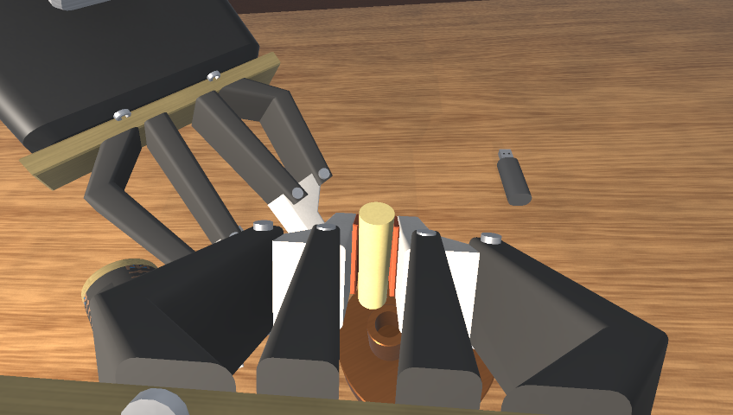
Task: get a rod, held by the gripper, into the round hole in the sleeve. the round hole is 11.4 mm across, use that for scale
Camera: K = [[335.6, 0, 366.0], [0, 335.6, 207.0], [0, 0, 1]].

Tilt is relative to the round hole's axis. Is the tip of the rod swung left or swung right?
It's swung left.

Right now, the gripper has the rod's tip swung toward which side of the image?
Left

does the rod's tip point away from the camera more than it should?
no
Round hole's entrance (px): [388, 324]
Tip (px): [372, 296]
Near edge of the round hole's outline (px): [389, 337]
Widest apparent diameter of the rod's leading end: 28 px
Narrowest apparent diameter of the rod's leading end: 24 px
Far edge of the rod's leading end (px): [371, 285]
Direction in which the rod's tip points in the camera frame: [-0.02, 0.78, 0.63]
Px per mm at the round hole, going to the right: 2.4
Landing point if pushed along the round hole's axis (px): [375, 328]
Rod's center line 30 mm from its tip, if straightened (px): [366, 246]
